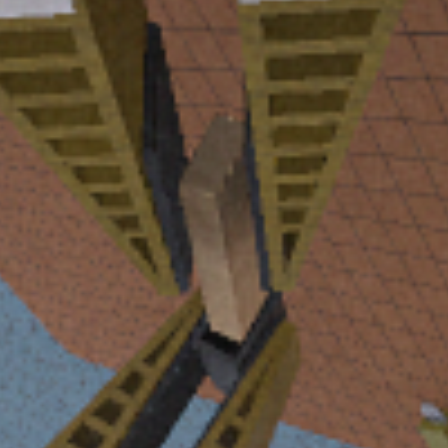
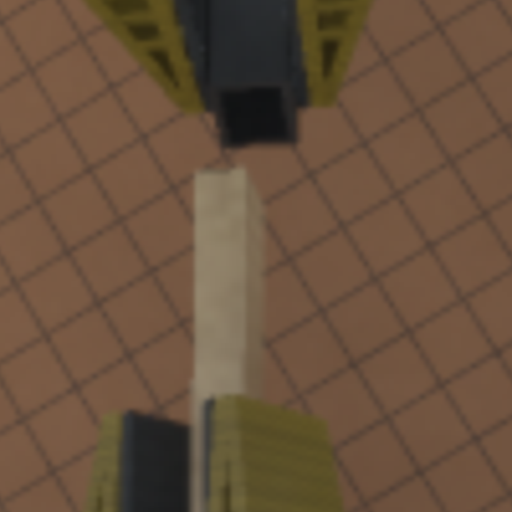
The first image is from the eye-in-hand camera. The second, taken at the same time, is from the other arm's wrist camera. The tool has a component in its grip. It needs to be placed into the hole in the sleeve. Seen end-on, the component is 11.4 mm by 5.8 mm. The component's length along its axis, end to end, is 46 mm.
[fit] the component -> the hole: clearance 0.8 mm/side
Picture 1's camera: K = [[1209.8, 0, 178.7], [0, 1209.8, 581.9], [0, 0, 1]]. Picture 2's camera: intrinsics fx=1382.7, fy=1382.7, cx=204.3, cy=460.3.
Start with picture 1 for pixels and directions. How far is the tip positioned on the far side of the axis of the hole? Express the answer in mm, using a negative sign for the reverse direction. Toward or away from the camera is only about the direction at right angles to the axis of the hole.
-2.4
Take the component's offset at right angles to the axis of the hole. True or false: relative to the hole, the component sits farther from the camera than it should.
False
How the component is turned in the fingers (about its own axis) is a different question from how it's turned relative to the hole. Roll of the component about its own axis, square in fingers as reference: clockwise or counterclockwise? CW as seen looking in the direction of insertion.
Clockwise
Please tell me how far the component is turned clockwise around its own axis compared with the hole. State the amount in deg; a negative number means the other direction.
-5
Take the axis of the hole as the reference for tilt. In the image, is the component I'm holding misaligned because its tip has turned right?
No
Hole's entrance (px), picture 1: x=236, y=317
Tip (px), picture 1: x=241, y=307
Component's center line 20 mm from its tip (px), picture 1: x=232, y=249
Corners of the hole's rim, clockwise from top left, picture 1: x=237, y=276, x=273, y=295, x=235, y=358, x=199, y=339
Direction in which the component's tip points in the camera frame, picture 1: [0.12, 0.21, 0.97]
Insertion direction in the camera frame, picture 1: [0.18, 0.14, 0.97]
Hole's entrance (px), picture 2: x=254, y=116
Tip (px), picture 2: x=230, y=185
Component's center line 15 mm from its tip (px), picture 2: x=229, y=308
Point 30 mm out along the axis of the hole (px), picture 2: x=253, y=353
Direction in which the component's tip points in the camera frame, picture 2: [0.01, -0.99, 0.16]
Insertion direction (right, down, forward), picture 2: [0.01, -0.97, 0.26]
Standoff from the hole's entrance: 9.1 mm
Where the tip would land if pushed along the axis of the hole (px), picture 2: x=231, y=115
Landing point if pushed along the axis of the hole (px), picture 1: x=248, y=326
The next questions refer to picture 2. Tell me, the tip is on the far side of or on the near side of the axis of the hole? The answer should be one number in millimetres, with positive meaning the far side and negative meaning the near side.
-0.1
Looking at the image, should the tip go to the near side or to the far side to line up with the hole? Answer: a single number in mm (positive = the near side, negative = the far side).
-0.1
